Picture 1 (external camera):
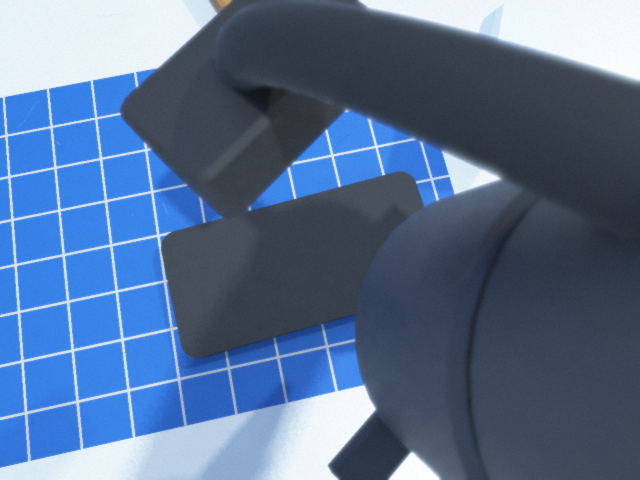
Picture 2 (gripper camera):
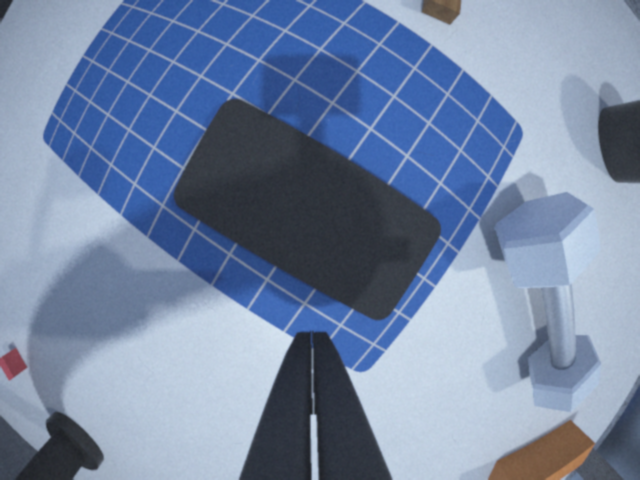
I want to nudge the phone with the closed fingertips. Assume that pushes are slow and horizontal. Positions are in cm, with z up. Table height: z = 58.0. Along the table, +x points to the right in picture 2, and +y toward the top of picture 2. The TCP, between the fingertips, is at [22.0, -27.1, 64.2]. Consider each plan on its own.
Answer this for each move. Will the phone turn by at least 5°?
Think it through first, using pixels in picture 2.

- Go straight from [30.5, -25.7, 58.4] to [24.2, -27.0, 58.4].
Center of mass: [307, 210]
Path: [446, 263] to [348, 287]
Looking along the push, its line passes 4.9 cm left of the center of mass.
Pushing on the left turns it clockwise.
Answer: Yes.

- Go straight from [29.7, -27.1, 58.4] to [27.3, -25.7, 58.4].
Center of mass: [307, 210]
Path: [433, 285] to [399, 264]
Looking along the push, its line passes 0.1 cm right of the center of mass.
That leaves almost no lever to turn it.
Answer: No.

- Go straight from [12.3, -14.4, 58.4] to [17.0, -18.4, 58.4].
Center of mass: [307, 210]
Path: [162, 90] to [225, 141]
The line of the push goes through the center of mass.
That leaves almost no lever to turn it.
Answer: No.

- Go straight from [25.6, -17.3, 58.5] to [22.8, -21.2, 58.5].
Center of mass: [307, 210]
Path: [373, 123] to [326, 188]
Looking along the push, its line passes 0.2 cm left of the center of mass.
That leaves almost no lever to turn it.
Answer: No.
